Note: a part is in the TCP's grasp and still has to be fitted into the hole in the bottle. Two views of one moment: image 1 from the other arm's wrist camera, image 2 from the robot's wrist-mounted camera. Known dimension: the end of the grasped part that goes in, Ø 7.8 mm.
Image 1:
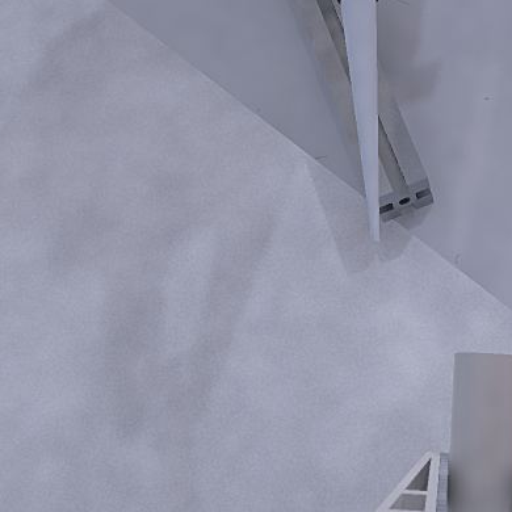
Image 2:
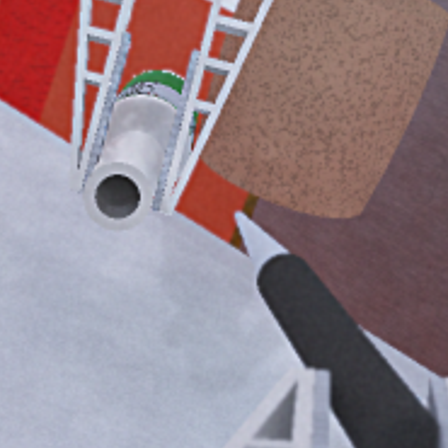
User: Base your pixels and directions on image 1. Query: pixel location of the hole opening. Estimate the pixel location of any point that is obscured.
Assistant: [488, 355]
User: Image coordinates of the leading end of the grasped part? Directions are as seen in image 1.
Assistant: [375, 241]
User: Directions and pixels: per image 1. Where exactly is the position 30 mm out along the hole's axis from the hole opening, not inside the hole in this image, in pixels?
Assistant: [494, 220]
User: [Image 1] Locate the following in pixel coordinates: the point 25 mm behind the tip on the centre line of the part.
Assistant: [367, 127]
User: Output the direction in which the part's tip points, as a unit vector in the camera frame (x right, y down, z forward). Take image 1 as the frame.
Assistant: [0.08, 0.99, -0.07]
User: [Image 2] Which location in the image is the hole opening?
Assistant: [117, 196]
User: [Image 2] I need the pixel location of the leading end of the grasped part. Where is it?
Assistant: [238, 215]
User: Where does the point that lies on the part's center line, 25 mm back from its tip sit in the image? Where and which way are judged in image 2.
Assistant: [257, 242]
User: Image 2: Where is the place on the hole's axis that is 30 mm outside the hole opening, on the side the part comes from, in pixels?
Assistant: [105, 223]
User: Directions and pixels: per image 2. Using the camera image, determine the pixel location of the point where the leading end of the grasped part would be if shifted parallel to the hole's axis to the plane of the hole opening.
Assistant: [237, 195]
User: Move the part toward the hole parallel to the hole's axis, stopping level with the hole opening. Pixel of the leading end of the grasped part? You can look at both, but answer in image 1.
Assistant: [369, 347]
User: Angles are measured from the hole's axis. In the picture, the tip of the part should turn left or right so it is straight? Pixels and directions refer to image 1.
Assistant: left
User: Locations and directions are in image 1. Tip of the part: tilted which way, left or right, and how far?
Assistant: 7° to the right
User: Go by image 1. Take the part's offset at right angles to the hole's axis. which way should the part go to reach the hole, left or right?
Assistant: right
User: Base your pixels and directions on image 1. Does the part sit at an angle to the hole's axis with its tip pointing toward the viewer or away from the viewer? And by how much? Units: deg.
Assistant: 1 degree away
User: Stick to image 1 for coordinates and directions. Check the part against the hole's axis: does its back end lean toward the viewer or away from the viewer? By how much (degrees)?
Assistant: 1 degree toward
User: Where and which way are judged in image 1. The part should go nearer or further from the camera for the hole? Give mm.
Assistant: Further, 6 mm.
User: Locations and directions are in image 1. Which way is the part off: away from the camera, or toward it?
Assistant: toward
